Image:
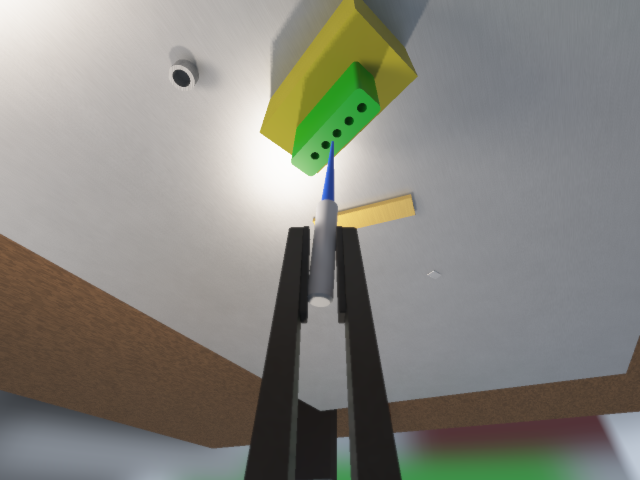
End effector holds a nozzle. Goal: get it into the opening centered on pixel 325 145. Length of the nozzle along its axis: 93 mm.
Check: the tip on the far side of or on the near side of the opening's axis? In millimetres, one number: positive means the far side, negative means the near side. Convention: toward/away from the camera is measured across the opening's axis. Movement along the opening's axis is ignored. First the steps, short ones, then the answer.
Tip at (332,141), opening at (325,145)
Gap along the axis ≈ 59.2 mm
Pushed straight in, it lands at (333,93)
Its miss has a component of 51.3 px to the near side
Scale that way ≈ 1.35 px/mm
Offset = 51.3 / 1.35 = 38.0 mm
Answer: -38.0
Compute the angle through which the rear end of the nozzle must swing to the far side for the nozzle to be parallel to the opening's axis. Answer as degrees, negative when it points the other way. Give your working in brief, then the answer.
Tip at (332,141)
50 mm back along its center line: (327,210)
If it were straight, that would be at (331,205)
The difference has a component of 5.4 px to the far side
At about 1.76 px/mm, that's 5.4 / 1.76 = 3.1 mm
Its rear end leans asin(3.1 / 50) = 4° that way, so its tip points to the near side
Answer: -4
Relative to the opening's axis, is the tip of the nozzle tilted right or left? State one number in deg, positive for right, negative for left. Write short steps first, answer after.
Tip at (332,141)
50 mm back along its center line: (327,210)
If it were straight, that would be at (331,205)
The difference has a component of 4.6 px left
At about 2.37 px/mm, that's 4.6 / 2.37 = 1.9 mm
Its rear end leans asin(1.9 / 50) = 2° that way, so its tip points right
Answer: +2
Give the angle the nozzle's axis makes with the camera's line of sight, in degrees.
34 deg
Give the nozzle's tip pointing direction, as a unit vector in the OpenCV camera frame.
[0.07, -0.76, 0.64]
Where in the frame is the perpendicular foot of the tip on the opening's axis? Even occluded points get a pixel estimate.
(323,197)
